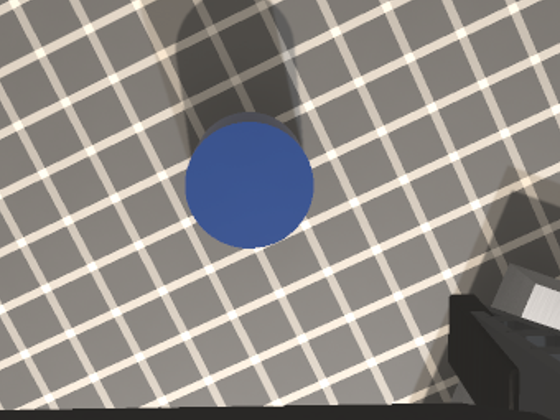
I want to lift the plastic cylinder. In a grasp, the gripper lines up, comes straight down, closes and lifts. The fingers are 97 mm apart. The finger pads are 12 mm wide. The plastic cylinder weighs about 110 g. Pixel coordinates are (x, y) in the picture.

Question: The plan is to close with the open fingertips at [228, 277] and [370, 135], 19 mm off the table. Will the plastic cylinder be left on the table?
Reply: Yes.
